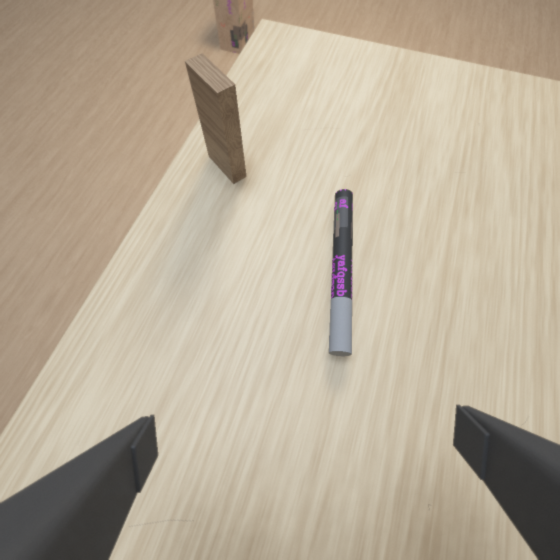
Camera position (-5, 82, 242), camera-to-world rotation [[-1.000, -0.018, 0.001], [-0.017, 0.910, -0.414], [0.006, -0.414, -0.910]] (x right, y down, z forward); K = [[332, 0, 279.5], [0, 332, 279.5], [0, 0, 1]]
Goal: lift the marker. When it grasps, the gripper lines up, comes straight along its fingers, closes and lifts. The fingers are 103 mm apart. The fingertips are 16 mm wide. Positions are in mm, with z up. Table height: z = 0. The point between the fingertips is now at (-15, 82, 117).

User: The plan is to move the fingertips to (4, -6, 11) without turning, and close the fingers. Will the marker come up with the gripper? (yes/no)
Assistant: no

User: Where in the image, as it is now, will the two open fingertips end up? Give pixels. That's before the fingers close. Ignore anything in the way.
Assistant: (198, 302) and (337, 299)
